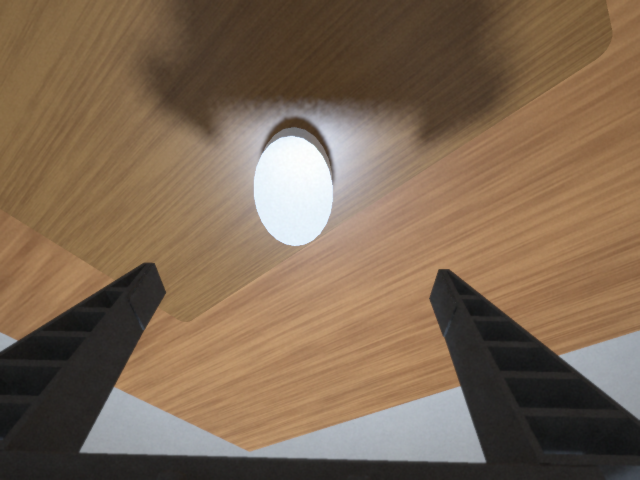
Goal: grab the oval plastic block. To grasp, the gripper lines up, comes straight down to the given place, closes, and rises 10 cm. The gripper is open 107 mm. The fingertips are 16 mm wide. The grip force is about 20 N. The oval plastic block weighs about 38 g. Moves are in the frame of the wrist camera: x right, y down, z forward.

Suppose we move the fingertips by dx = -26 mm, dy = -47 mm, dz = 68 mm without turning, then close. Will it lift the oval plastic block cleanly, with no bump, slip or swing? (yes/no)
yes
